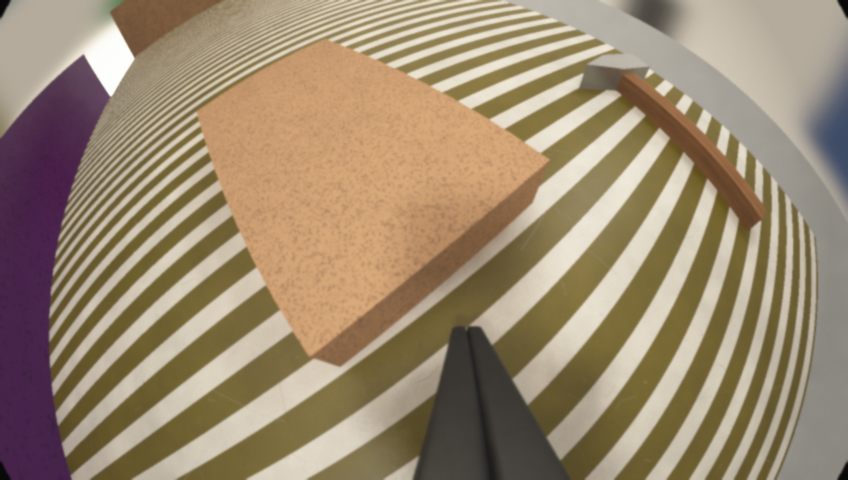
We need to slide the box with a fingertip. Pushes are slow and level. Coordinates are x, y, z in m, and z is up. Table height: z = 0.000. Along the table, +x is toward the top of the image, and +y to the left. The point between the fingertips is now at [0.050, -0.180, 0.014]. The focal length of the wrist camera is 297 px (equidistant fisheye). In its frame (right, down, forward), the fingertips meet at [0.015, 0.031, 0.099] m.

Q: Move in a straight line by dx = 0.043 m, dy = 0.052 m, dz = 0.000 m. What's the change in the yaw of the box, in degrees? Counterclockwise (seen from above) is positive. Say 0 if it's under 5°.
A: -9

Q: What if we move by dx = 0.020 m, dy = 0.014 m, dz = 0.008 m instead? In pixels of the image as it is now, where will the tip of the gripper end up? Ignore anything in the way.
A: [425, 271]
